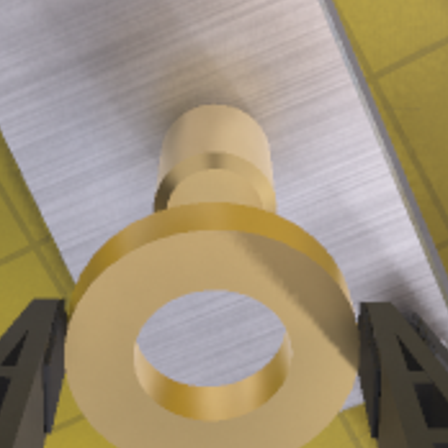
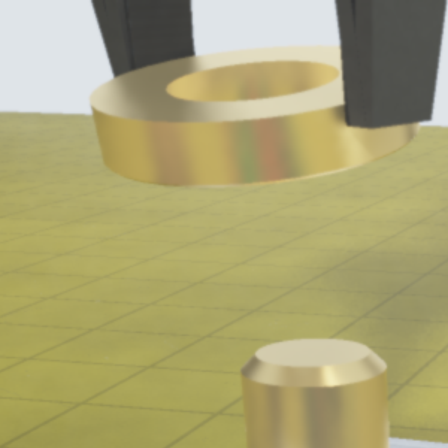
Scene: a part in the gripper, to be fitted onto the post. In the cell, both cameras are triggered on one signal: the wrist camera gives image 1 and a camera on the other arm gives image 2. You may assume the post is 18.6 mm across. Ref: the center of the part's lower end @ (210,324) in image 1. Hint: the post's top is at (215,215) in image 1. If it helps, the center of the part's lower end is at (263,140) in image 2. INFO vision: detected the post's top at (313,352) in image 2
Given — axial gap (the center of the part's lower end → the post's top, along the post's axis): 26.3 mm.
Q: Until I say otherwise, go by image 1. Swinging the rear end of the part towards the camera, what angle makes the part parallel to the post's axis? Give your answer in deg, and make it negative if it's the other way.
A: +9
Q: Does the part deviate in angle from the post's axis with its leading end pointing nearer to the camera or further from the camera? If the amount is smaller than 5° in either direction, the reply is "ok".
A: nearer
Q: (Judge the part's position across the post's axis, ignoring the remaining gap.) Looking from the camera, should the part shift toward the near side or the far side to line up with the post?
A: Near side
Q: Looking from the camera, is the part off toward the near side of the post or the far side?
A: Far side
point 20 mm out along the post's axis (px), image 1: (214,268)
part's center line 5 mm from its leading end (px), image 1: (212,347)
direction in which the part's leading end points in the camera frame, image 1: [-0.03, -0.39, 0.92]
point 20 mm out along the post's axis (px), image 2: (303,191)
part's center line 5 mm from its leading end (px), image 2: (256,97)
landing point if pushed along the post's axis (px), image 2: (279,358)
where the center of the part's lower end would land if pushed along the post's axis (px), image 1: (211,247)
